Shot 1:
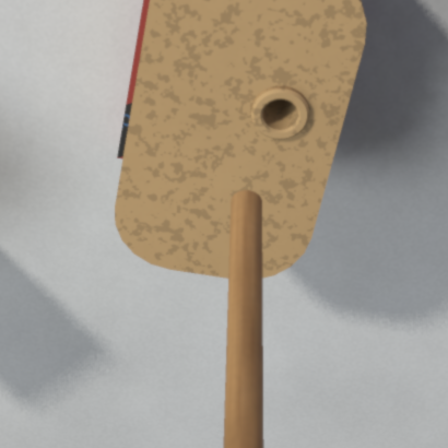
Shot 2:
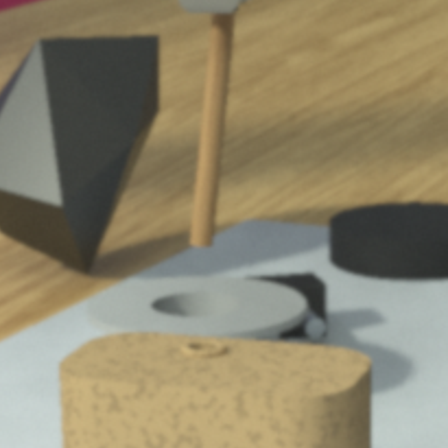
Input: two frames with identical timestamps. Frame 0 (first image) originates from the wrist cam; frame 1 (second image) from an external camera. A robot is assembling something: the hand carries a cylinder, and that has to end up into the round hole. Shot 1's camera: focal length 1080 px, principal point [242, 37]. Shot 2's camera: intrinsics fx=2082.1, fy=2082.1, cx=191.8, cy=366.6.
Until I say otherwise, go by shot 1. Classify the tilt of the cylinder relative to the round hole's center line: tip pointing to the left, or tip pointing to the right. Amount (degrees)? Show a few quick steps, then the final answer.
Tip at [246, 202]
30 mm back along its center line: [244, 396]
If it were straight, that would be at [247, 372]
The difference has a component of 4.5 px to the left
At about 9.68 px/mm, that's 4.5 / 9.68 = 0.5 mm
Its rear end leans asin(0.5 / 30) = 1° that way, so its tip points to the right
Answer: 1 degree right

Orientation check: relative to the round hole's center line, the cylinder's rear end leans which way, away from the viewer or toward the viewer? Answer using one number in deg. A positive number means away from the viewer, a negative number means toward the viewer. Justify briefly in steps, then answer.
If it were straight, the cylinder would be seen about 35° from end-on
It's seen about 42° from end-on
Its rear end leans 42 - 35 = 7° away from the viewer, so its tip points toward the viewer
Answer: 7

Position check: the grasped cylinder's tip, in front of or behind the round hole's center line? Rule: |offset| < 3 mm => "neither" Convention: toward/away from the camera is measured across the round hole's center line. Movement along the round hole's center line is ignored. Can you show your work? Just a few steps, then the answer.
Shot 1: tip at [246, 202], round hole at [280, 115]
Shot 2: tip at [201, 243], round hole at [203, 345]
Let g be the gap along the axis, d the offset away from shot 1's camera, and s the offset to the right in shot 1
s ≈ -5.0 mm
In shot 1 it looks 10.7 mm out along the axis: 0.51 g + 0.86 d + 0.03 s = 10.7
In shot 2 it looks 17.9 mm out along the axis: 0.96 g - 0.03 d + 0.29 s = 17.9
Solving: g = 20.2 mm, d = 0.7 mm
Answer: neither
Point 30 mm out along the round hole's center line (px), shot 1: [288, 244]
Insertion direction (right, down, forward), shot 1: [0.00, -0.45, 0.89]
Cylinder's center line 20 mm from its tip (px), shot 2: [212, 133]
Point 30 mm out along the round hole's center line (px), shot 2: [200, 183]
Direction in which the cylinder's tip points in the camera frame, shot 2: [-0.09, 0.94, 0.32]
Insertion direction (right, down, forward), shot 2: [0.02, 0.95, 0.30]
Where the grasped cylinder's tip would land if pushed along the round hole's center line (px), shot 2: [203, 353]
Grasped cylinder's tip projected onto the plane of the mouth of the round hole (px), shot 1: [246, 120]

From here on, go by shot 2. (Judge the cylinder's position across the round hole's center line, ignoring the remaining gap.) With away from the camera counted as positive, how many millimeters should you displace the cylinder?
5.0 mm
